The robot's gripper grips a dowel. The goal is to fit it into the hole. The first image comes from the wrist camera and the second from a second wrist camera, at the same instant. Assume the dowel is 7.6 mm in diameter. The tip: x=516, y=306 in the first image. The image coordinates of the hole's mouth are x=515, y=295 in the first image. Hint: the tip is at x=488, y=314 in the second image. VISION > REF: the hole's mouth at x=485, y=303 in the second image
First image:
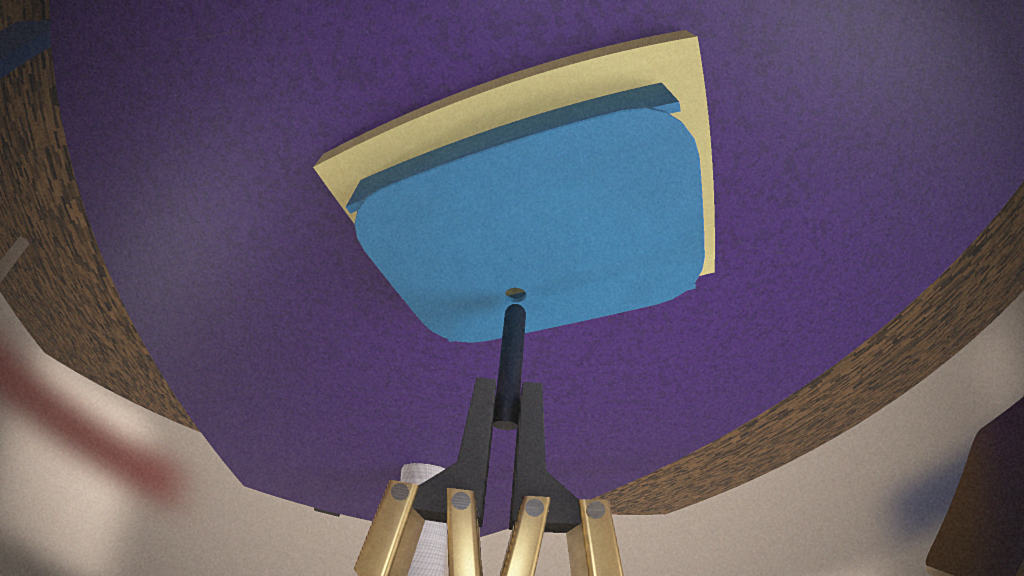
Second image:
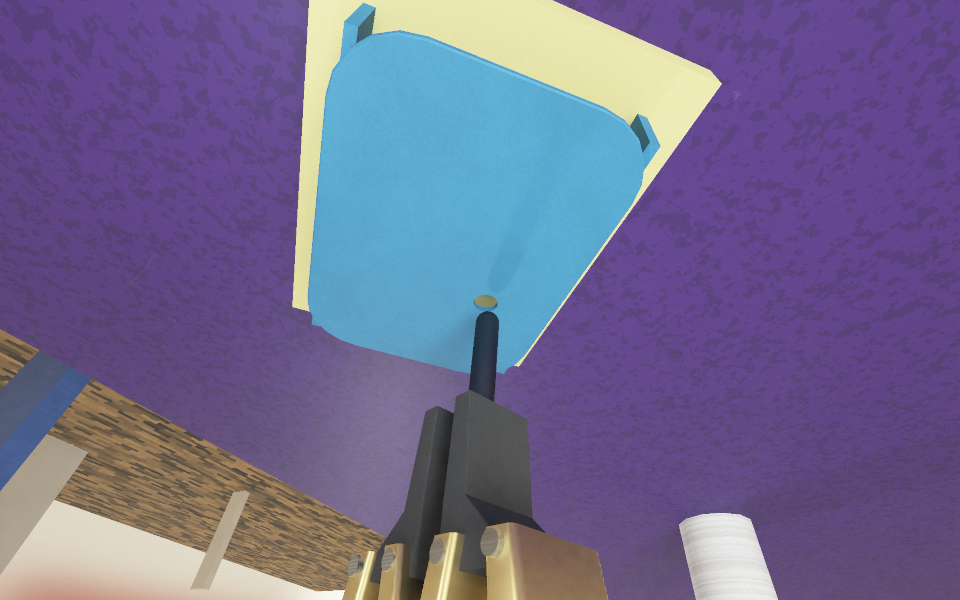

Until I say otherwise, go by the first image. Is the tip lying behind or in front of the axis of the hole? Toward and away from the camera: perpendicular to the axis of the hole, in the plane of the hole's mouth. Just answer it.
behind

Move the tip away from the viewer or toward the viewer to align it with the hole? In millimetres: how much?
1.2 mm toward

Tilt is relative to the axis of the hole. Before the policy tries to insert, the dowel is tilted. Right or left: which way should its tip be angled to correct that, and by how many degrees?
Left, 3 degrees

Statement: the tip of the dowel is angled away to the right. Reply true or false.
true

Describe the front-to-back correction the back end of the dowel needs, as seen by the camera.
Leaning toward the camera
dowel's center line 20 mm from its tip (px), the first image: x=511, y=353
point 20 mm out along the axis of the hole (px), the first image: x=514, y=339
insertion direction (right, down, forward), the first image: [0.02, -0.74, 0.67]
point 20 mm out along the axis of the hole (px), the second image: x=482, y=350
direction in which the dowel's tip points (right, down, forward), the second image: [0.08, -0.76, 0.65]
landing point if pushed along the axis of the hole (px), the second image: x=488, y=304
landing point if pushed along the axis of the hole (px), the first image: x=516, y=297
